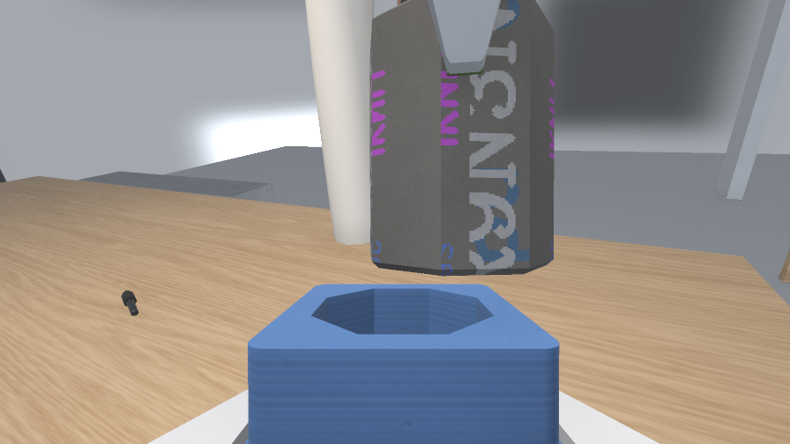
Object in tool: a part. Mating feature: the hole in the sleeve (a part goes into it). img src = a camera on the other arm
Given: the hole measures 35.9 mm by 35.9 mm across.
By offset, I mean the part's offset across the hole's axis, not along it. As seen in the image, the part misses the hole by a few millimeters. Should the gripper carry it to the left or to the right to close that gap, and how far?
To the left, 11.3 mm

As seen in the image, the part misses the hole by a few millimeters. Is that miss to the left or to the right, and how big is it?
To the right, 11.3 mm

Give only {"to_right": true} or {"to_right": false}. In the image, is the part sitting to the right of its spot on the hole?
{"to_right": true}
